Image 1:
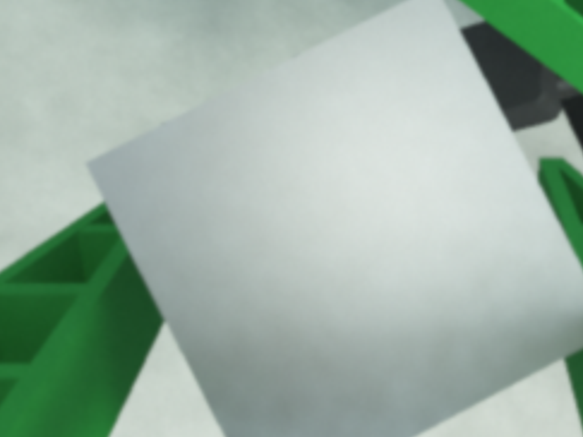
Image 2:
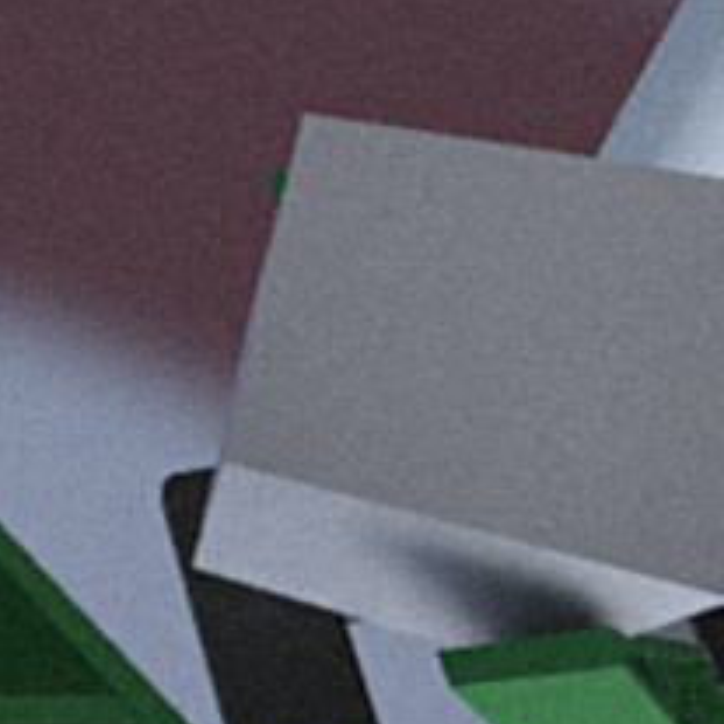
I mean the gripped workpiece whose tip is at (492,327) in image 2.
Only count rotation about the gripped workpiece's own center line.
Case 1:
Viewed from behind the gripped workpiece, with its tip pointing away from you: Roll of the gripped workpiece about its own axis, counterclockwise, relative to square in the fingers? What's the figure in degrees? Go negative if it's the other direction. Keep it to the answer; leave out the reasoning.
27
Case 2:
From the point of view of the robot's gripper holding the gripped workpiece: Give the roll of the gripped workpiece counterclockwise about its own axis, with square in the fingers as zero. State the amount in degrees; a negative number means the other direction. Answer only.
27
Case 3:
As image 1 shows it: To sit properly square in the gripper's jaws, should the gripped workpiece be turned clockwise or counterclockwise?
clockwise
